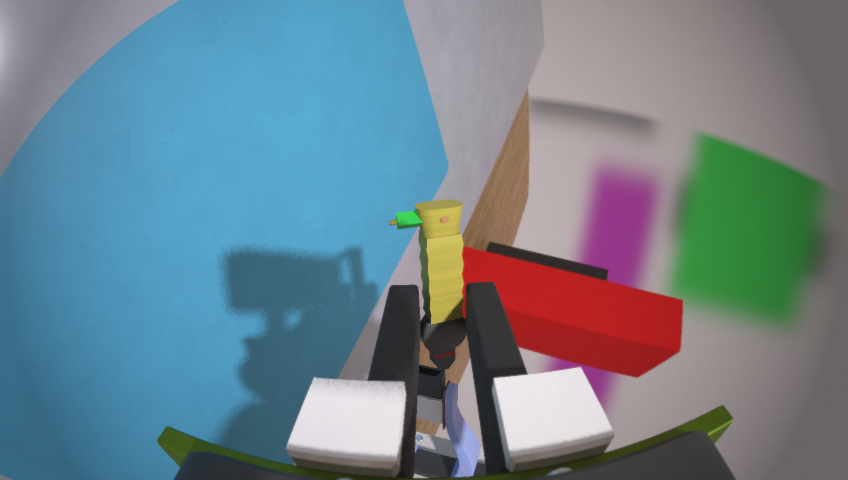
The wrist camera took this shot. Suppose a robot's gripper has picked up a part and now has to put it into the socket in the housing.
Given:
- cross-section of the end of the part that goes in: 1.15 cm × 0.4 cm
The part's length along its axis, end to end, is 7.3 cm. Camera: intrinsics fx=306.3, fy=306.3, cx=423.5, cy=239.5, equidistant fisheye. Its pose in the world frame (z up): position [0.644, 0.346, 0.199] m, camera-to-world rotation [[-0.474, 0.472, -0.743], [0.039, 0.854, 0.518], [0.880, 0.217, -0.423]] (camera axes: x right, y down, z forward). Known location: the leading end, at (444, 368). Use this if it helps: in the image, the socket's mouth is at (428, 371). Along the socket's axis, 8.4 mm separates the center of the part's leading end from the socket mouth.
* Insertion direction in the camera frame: [0.05, 0.93, 0.35]
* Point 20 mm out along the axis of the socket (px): (426, 339)
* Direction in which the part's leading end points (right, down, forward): [0.06, 0.93, 0.36]
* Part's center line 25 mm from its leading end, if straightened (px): (443, 323)
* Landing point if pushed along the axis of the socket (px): (444, 381)
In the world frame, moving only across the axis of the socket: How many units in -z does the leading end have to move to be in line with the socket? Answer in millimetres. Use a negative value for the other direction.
10
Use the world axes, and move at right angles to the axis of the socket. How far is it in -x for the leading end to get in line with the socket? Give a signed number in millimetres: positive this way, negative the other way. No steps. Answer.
2
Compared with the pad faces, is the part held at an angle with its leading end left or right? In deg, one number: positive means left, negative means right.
-0.6
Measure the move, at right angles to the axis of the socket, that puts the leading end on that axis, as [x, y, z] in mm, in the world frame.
[-2.4, 1.3, -9.6]
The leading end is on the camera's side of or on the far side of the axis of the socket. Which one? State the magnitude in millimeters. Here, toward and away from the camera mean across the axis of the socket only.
7 mm to the camera's side
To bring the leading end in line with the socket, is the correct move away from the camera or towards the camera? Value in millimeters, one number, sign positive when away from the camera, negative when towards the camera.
7
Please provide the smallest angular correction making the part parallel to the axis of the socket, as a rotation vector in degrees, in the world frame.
[0, 0, -1]
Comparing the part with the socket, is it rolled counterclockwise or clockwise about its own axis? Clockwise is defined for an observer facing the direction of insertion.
Counterclockwise
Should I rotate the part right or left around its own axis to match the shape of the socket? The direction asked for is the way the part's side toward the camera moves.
Left
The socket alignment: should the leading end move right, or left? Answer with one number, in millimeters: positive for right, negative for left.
-7
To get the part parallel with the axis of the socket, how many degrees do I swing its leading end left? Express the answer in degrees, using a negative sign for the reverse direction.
0.5
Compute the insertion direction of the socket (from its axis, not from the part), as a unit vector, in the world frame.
[0.16, 0.98, 0.10]
